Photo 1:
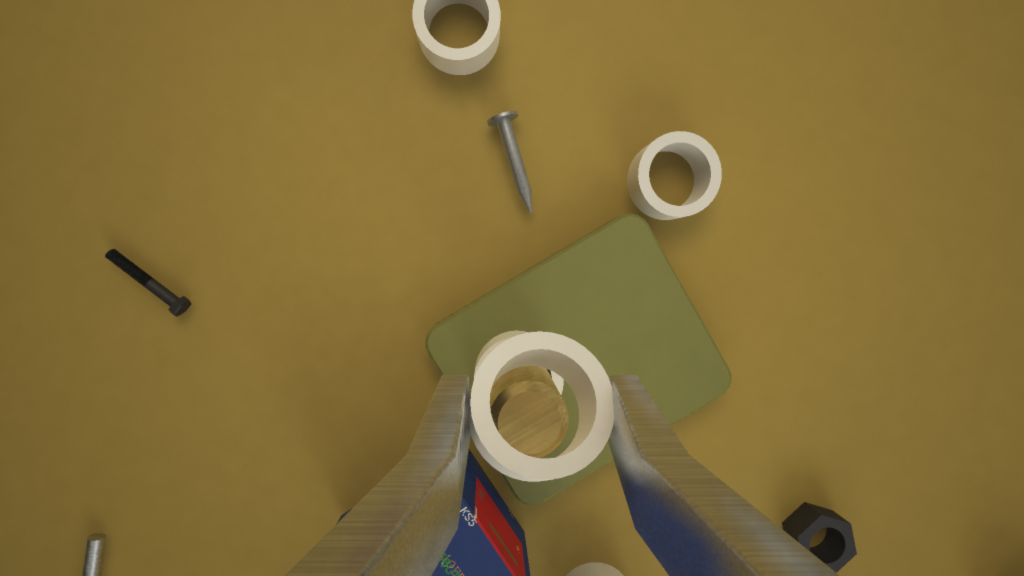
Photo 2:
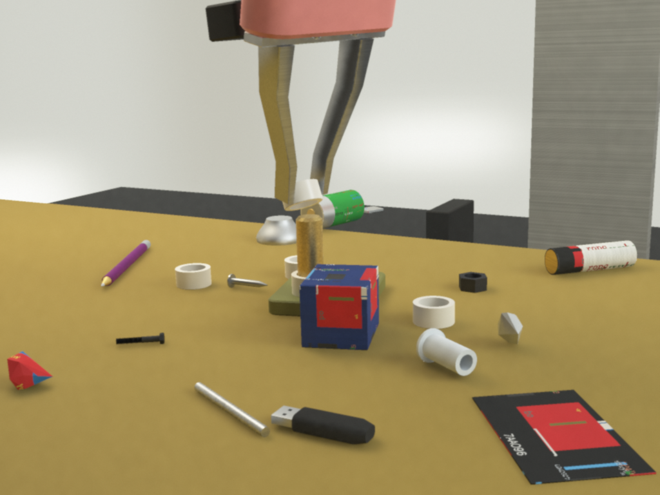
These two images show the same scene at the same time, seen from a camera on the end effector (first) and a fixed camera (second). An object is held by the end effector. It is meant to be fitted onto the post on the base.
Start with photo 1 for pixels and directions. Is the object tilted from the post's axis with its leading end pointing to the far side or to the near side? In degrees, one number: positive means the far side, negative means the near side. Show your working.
Leading end at [532, 412]
10 mm back along its center line: [540, 405]
If it were straight, that would be at [536, 427]
The difference has a component of 19.5 px to the near side
At about 5.12 px/mm, that's 19.5 / 5.12 = 3.8 mm
Its rear end leans asin(3.8 / 10) = 22° that way, so its leading end points to the far side
Final answer: 22
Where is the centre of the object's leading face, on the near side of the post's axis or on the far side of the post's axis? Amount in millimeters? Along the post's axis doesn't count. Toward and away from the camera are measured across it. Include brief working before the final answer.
Photo 1: leading end at [532, 412], post at [529, 422]
Photo 2: leading end at [303, 204], post at [308, 216]
Let g be the gap along the axis, d the offset away from photo 1's camera, and s the offset to the right in photo 1
s ≈ 1.1 mm
In photo 1 it looks -1.8 mm out along the axis: 0.31 g + 0.95 d - 0.01 s = -1.8
In photo 2 it looks 8.0 mm out along the axis: 0.98 g - 0.1 d + 0.17 s = 8.0
Solving: g = 7.5 mm, d = -4.3 mm
Final answer: 4.3 mm to the near side
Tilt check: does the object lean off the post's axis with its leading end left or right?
left
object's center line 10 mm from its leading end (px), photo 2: [300, 190]
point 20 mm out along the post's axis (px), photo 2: [307, 187]
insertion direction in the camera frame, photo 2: [0.03, 0.97, 0.24]
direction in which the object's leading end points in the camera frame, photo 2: [0.27, 0.96, -0.12]
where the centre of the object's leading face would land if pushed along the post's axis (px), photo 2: [304, 215]
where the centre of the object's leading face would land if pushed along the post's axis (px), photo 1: [529, 403]
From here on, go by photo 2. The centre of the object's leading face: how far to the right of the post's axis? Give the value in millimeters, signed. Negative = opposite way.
-3.1
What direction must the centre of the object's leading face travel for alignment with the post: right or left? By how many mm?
3.1 mm right
